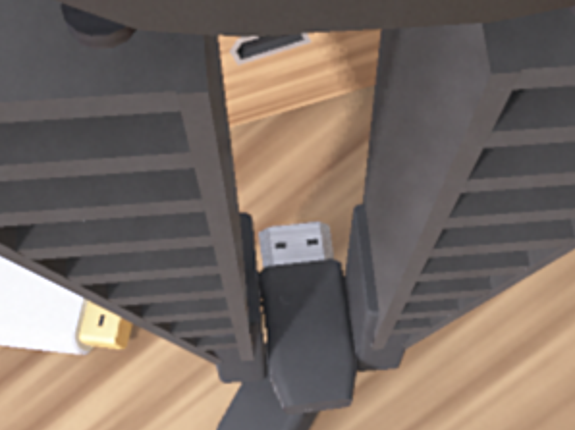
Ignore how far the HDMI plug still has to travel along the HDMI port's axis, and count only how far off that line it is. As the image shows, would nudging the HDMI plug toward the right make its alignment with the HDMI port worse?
Yes
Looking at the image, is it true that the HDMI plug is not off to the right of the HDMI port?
No
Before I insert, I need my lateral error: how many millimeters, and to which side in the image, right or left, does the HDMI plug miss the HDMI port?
1.3 mm, right
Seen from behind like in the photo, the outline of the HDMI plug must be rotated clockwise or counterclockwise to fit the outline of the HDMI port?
counterclockwise
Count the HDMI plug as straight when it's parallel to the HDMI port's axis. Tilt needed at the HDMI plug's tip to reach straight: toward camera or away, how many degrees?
Away, 3°
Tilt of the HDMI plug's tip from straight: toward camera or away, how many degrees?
Toward, 3°
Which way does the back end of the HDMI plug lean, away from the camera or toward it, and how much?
Away from the camera, 3 degrees.
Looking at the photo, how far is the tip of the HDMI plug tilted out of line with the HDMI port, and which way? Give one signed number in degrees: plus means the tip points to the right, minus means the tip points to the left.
-2°
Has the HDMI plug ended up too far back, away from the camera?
Yes
